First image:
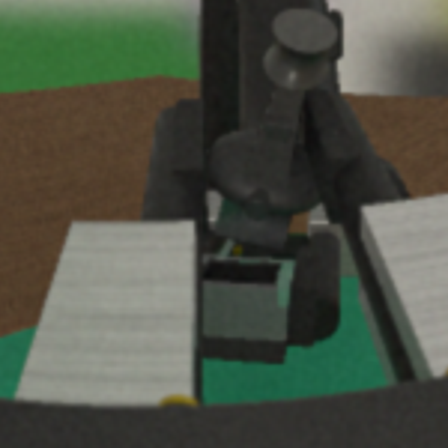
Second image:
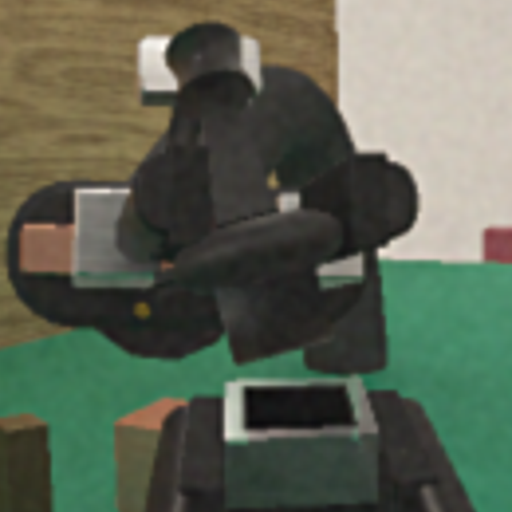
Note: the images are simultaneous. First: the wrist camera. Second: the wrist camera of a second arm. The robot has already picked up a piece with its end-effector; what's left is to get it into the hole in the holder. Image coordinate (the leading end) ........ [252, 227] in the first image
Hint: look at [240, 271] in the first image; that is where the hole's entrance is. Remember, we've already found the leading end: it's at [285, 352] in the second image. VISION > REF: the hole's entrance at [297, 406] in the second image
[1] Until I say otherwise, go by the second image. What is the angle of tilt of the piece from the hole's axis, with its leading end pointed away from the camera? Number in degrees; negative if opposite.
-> -19

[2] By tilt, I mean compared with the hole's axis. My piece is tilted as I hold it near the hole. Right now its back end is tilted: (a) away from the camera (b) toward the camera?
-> a

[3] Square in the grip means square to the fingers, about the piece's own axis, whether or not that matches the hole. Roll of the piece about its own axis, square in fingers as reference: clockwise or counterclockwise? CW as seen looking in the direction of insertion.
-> Clockwise

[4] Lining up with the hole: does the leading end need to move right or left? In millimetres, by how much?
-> Right, 2.4 mm

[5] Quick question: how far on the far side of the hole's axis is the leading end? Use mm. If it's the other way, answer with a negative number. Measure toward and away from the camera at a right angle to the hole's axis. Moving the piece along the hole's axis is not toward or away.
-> -3.5
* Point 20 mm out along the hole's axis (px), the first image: [242, 208]
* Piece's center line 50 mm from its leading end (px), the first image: [292, 78]
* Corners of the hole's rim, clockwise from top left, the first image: [211, 259], [279, 263], [272, 284], [198, 279]
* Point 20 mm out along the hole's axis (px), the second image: [296, 316]
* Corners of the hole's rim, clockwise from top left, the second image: [246, 388], [341, 385], [353, 424], [247, 428]
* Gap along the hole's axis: 13.4 mm
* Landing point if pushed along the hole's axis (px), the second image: [285, 413]
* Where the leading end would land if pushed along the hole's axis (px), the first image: [250, 268]

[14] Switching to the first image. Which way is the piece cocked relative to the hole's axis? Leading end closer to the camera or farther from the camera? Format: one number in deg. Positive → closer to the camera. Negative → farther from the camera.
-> -21

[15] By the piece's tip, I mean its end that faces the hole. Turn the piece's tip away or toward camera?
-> toward
